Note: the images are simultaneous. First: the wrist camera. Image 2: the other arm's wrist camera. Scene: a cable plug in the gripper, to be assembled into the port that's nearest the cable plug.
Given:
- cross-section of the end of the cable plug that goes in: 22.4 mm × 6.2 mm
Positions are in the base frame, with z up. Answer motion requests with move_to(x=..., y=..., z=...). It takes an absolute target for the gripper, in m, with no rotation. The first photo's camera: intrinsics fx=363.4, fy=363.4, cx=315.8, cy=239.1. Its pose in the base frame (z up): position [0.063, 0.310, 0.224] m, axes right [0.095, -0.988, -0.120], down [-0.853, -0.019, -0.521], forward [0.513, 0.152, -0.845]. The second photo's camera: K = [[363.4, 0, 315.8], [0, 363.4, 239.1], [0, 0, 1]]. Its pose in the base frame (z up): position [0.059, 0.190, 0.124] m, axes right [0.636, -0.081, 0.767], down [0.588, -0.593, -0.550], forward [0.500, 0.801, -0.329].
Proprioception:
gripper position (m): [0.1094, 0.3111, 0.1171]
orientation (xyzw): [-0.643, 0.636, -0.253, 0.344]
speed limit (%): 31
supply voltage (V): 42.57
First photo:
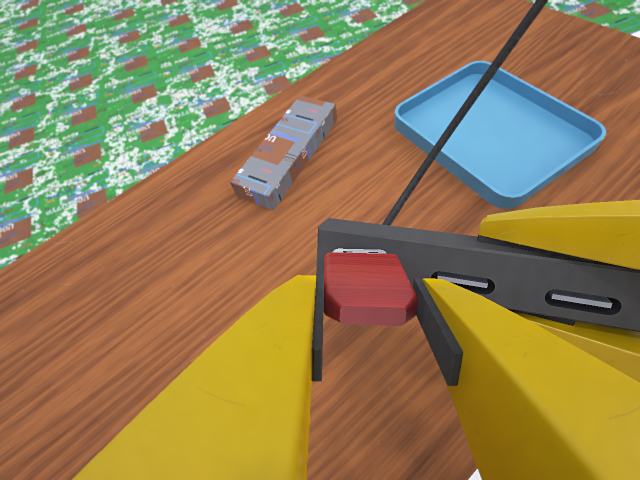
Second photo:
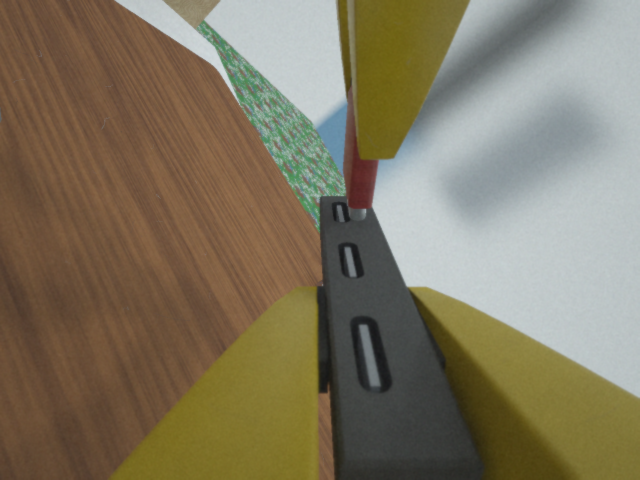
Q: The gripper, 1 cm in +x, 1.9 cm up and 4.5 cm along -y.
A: move_to(x=0.1194, y=0.2661, z=0.1361)

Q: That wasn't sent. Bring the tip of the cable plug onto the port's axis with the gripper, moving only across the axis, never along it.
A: move_to(x=0.1057, y=0.3112, z=0.1128)
